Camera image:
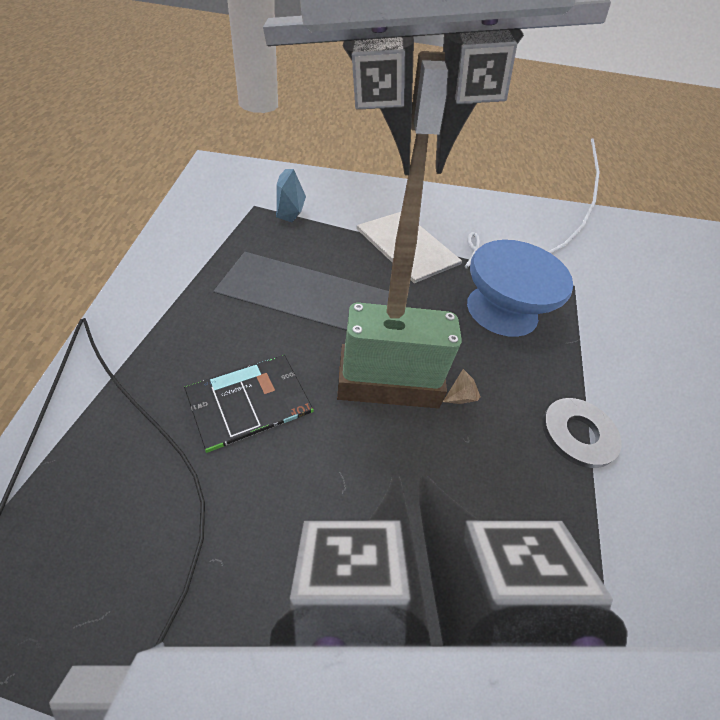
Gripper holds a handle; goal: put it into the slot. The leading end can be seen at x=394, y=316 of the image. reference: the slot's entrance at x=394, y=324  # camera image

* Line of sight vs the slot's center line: 45 deg
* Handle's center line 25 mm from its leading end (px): x=399, y=284
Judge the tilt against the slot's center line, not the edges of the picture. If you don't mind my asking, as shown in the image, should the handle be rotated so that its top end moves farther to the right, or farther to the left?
Its top end should move 3° farther to the right.
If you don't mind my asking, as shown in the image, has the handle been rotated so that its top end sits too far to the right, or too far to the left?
Its top end sits 3° too far to the left.
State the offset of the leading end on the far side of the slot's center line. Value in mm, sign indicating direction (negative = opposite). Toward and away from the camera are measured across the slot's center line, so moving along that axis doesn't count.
+2
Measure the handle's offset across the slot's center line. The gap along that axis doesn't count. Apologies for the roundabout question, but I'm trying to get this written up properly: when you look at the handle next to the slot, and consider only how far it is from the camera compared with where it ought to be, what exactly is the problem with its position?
It's too far from the camera
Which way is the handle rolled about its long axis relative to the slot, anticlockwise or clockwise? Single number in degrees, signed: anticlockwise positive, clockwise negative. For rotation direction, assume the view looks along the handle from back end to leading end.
+3
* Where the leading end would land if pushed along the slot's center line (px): x=393, y=322
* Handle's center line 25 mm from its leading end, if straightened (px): x=402, y=284
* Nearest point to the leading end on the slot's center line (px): x=395, y=319
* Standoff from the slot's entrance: 5 mm
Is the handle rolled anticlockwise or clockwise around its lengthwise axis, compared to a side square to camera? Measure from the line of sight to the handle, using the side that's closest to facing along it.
Anticlockwise
